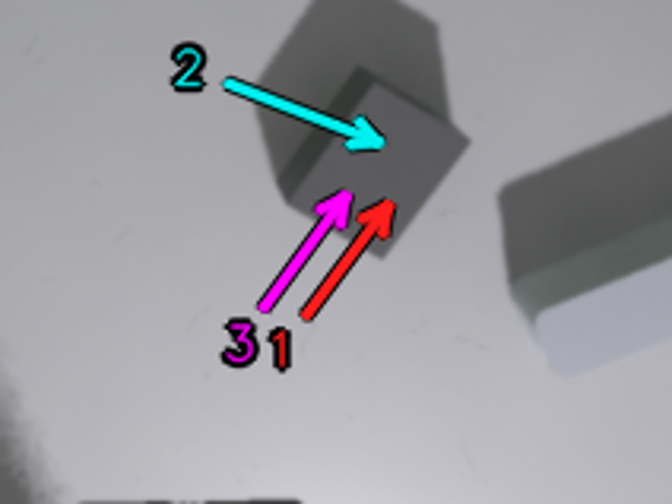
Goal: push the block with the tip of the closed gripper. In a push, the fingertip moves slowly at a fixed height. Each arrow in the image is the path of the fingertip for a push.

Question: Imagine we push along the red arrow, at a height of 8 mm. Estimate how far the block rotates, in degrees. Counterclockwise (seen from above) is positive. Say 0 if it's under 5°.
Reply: 36
